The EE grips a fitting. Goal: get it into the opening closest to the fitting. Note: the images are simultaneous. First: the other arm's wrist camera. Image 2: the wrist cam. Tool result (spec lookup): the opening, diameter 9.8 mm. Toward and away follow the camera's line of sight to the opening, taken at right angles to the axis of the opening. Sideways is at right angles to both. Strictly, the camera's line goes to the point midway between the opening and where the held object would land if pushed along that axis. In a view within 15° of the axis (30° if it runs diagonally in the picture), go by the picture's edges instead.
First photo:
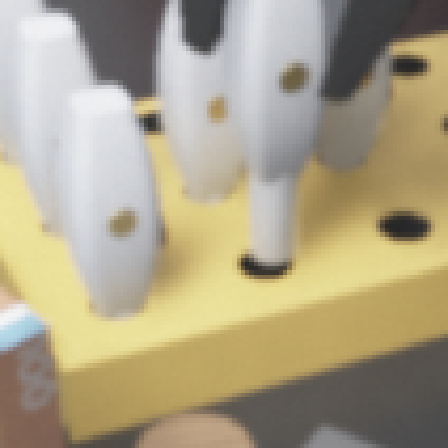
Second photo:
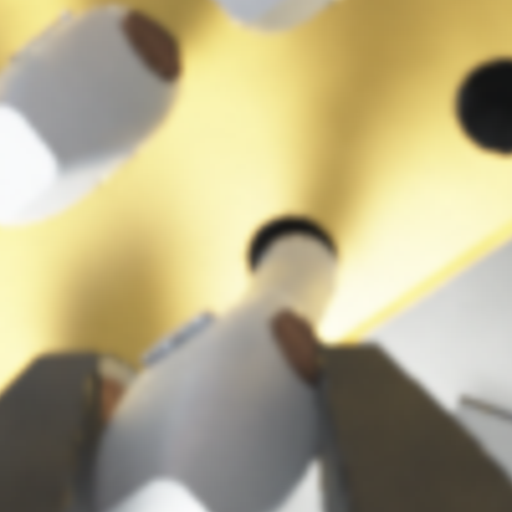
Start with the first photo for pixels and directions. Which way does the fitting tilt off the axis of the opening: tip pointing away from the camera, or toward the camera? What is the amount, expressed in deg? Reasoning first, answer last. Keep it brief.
If it were straight, the fitting would be seen about 55° from end-on
It's seen about 54° from end-on
Its rear end leans 55 - 54 = 1° toward the camera, so its tip points away from the camera
So: away, 1°

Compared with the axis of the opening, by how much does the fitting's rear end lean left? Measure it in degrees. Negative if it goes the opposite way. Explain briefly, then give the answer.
Tip at [273, 250]
30 mm back along its center line: [275, 102]
If it were straight, that would be at [273, 100]
The difference has a component of 1.6 px right
At about 6.06 px/mm, that's 1.6 / 6.06 = 0.3 mm
Its rear end leans asin(0.3 / 30) = 1° that way, so its tip points left
So: -1
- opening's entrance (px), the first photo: [265, 264]
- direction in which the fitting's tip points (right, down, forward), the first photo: [0.00, 0.71, 0.71]
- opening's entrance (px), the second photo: [291, 260]
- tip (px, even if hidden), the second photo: [300, 273]
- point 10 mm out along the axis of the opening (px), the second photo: [271, 291]
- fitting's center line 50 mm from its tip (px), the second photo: [182, 496]
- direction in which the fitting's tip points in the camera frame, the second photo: [0.24, -0.32, 0.92]
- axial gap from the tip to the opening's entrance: 3.4 mm
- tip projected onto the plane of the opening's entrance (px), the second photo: [307, 263]
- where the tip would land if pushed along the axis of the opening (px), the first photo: [273, 266]
